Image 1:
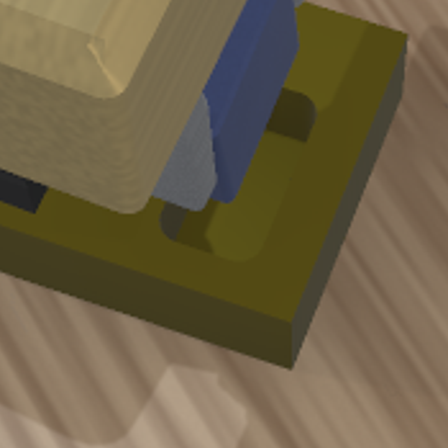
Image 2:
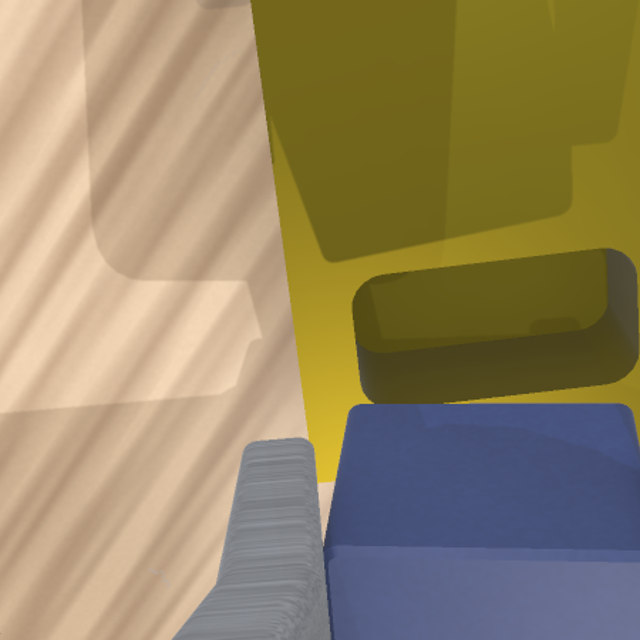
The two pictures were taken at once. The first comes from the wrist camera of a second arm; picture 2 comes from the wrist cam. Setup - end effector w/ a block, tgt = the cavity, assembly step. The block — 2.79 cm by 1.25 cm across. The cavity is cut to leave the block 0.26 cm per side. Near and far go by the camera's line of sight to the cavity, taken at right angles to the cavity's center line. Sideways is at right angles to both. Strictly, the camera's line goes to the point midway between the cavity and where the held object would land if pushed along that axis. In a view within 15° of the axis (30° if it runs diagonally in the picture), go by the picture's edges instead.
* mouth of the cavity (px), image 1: (238, 166)
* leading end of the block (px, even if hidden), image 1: (229, 110)
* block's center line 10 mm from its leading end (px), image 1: (222, 81)
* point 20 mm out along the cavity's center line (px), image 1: (234, 96)
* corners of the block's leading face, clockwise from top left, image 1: (228, 20), (296, 44), (230, 201), (161, 176)
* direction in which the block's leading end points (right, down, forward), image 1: [0.06, 0.17, 0.98]
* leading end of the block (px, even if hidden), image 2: (489, 454)
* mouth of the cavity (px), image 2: (496, 330)
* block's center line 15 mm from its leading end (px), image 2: (489, 544)
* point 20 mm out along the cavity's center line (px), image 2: (530, 415)
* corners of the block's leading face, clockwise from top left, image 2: (354, 406), (625, 405), (625, 502), (361, 499)
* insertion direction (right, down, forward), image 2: [-0.01, -0.36, 0.93]
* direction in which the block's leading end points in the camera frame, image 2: [0.15, -0.37, 0.92]
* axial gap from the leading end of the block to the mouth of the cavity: 24 mm
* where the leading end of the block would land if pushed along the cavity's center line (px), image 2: (455, 345)
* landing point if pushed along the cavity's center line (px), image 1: (235, 193)
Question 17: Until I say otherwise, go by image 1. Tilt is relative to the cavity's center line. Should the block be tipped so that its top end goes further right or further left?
right
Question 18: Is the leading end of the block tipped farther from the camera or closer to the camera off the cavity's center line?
farther
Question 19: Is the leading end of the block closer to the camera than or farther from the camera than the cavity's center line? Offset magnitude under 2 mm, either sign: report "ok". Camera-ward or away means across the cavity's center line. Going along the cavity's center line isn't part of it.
closer
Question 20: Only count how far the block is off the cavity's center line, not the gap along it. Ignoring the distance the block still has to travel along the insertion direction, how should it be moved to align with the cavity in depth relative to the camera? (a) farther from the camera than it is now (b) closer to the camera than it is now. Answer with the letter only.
a
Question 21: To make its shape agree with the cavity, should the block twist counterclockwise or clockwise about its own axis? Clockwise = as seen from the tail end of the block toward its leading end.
counterclockwise
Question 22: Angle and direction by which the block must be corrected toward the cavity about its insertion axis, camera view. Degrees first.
2° counterclockwise
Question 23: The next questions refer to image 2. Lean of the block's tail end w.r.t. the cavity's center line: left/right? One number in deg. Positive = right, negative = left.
-9
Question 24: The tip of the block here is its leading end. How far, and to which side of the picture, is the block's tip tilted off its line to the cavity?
9° to the right
